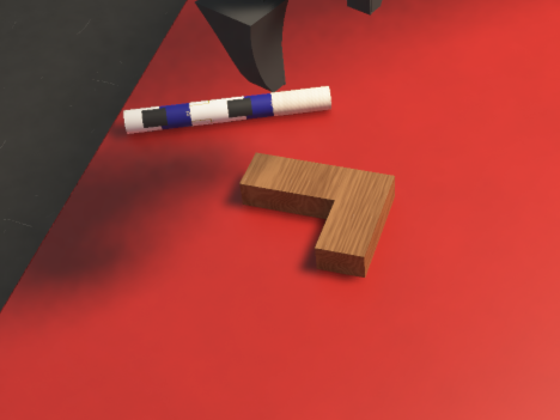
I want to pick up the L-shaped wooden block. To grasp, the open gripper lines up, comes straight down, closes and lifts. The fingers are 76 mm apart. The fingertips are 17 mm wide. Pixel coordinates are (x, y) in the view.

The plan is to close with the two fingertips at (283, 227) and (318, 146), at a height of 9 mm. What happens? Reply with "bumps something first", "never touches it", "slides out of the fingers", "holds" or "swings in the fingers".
holds
